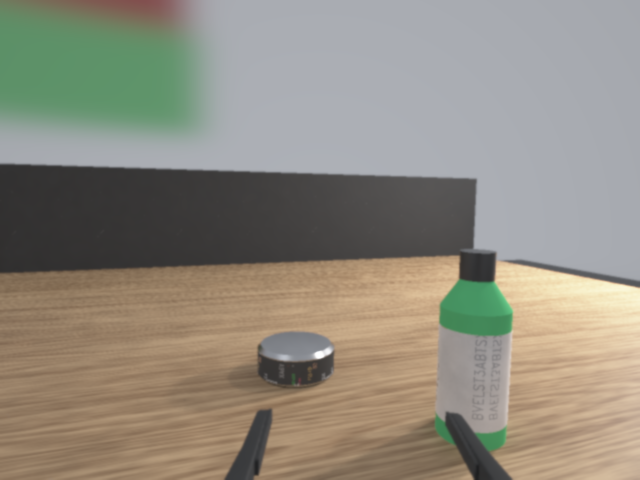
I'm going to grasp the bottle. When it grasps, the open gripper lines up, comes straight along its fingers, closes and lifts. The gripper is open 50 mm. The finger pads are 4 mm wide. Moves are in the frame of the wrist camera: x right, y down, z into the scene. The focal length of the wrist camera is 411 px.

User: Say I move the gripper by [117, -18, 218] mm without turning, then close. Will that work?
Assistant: Yes.

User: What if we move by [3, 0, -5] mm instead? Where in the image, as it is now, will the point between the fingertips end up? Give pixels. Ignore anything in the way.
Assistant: [370, 424]

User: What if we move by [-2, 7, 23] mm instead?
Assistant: [346, 406]

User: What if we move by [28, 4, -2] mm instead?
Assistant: [456, 432]

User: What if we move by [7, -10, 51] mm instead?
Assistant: [363, 340]

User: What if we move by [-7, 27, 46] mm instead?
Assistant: [329, 433]
